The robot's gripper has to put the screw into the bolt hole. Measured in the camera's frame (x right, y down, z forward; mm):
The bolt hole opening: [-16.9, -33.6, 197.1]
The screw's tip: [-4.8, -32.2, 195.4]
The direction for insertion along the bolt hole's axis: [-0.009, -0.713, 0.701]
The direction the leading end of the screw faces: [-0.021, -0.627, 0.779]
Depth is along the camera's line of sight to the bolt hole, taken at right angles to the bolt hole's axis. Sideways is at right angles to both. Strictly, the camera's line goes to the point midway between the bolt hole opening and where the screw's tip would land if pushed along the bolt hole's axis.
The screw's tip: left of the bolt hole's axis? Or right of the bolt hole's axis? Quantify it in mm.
Right, 12 mm
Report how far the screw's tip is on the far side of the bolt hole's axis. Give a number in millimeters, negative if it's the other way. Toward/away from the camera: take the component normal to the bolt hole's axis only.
-1
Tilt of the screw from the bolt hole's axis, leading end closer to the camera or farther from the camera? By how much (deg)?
Farther, 7°
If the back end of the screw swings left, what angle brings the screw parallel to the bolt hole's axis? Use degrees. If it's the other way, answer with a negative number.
0
